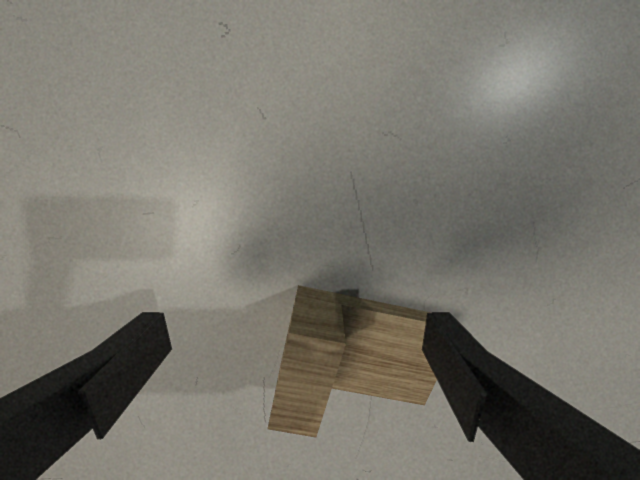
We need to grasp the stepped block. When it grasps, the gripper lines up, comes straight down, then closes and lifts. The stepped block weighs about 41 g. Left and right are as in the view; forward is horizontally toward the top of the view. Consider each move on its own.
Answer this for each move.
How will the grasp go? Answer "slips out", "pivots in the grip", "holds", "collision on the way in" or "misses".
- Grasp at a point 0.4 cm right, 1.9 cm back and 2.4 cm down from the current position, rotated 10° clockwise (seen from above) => holds
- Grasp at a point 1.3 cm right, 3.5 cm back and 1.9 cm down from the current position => holds
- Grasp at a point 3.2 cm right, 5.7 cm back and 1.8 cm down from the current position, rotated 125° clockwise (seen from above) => misses
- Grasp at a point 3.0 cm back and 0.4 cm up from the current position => misses
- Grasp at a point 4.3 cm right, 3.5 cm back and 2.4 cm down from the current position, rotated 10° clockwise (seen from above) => collision on the way in
